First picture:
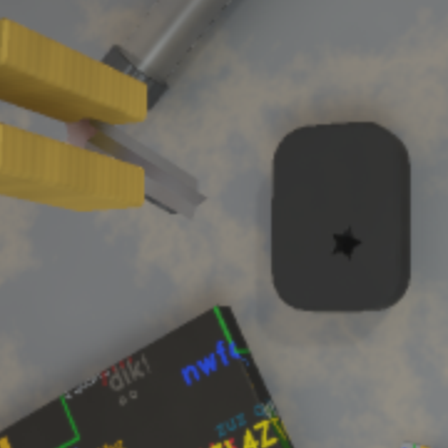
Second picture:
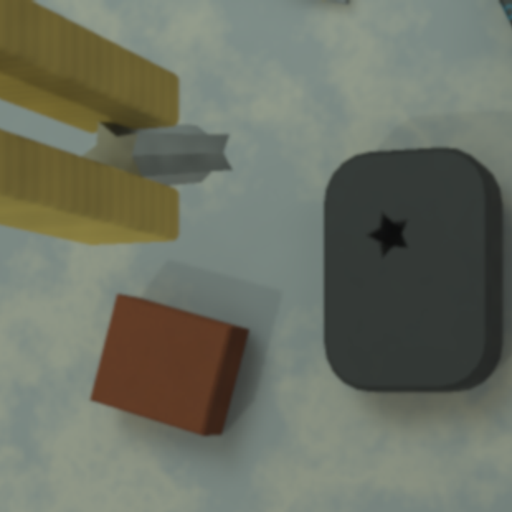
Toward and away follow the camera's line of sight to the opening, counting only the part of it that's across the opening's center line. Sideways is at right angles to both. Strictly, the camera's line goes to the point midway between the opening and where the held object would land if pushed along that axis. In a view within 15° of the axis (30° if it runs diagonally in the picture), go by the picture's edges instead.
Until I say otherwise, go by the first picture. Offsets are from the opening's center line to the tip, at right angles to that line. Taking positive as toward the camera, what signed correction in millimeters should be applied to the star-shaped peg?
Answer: +0.9 mm
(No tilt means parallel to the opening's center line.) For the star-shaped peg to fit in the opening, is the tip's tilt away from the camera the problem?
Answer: No
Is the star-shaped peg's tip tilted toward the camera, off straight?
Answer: Yes.
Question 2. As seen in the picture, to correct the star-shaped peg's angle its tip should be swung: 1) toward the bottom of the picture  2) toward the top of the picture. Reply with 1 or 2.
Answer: 2
